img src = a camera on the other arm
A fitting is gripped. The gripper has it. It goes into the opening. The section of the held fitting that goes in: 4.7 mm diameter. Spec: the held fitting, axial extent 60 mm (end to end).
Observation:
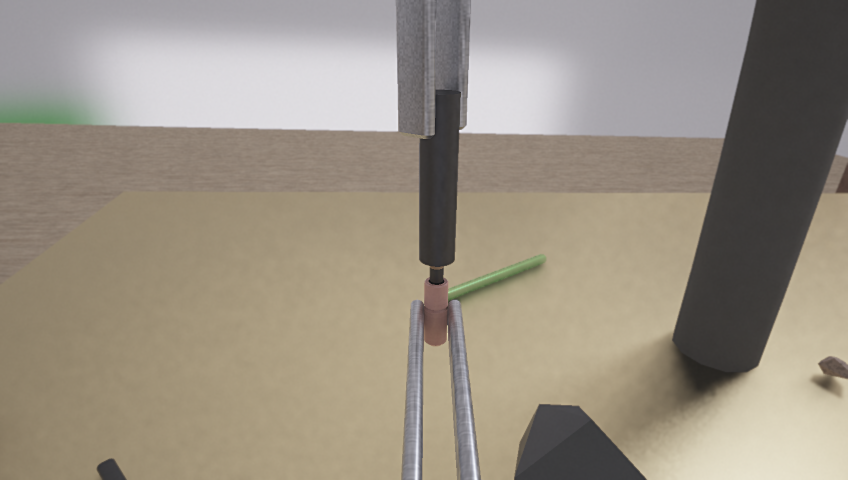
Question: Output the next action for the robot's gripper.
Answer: It's lined up and straight, so push it straight in.
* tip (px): (436, 280)
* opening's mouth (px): (436, 281)
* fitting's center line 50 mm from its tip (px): (439, 127)
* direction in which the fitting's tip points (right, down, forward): [-0.01, 0.92, 0.40]

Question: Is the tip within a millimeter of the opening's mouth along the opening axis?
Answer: yes
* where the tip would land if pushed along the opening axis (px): (436, 280)
